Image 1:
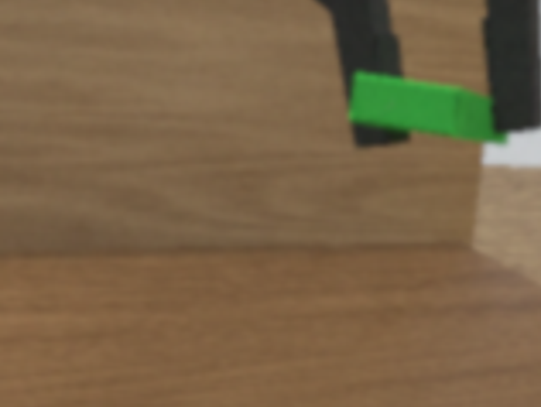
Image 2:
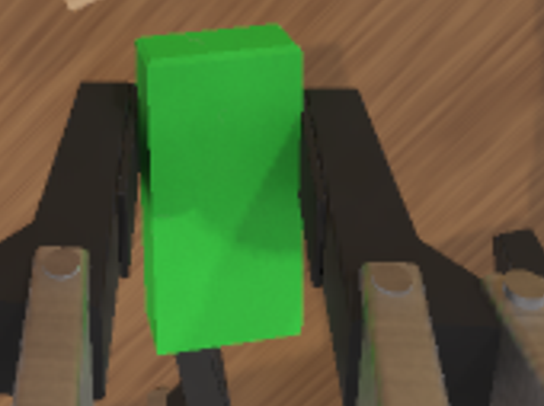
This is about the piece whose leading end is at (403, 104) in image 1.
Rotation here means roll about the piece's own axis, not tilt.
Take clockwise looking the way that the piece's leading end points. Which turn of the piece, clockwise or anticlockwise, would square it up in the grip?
clockwise
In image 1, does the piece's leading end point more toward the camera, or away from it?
toward
